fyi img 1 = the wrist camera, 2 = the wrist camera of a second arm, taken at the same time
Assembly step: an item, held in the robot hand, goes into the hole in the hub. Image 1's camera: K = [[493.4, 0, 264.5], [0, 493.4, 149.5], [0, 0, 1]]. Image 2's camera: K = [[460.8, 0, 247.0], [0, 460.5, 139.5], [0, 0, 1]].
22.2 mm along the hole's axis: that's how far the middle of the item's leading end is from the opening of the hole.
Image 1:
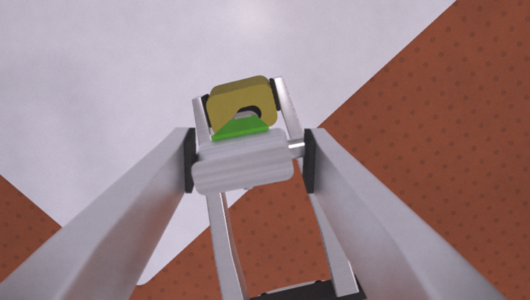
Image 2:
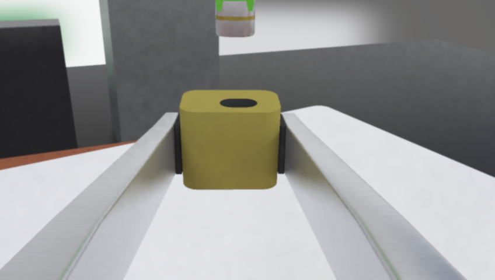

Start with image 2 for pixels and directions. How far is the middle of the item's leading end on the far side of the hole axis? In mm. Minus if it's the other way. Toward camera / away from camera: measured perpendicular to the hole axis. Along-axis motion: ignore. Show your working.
Image 2: tip at [235, 34], hole at [238, 102]
Image 1: tip at [245, 120], hole at [248, 115]
Let g be the gap along the axis, d the offset away from image 2's camera, and s the offset to the right in image 2
s ≈ -1.2 mm
In image 2 it looks 21.9 mm out along the axis: 0.94 g + 0.34 d = 21.9
In image 1 it looks 2.5 mm out along the axis: 0.23 g - 0.95 d - 0.2 s = 2.5
Solving: g = 22.2 mm, d = 3.0 mm
Answer: 3.0
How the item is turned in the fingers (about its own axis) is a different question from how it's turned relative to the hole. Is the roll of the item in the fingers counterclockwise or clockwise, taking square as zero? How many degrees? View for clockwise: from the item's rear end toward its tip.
Counterclockwise, 12°
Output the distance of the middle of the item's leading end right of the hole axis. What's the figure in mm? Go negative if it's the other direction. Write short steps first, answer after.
Tip at [235, 34], hole at [238, 102]
Gap along the axis ≈ 22.2 mm
Pushed straight in, it lands at [235, 99]
Its miss has a component of 3.5 px left
Scale that way ≈ 2.96 px/mm
Offset = 3.5 / 2.96 = 1.2 mm
Answer: -1.2
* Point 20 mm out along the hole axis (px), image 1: [249, 125]
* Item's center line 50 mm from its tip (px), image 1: [243, 154]
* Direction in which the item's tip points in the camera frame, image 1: [-0.03, -0.30, 0.95]
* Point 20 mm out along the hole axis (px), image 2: [239, 43]
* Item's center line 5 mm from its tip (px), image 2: [235, 18]
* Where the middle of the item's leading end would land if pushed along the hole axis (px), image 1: [245, 109]
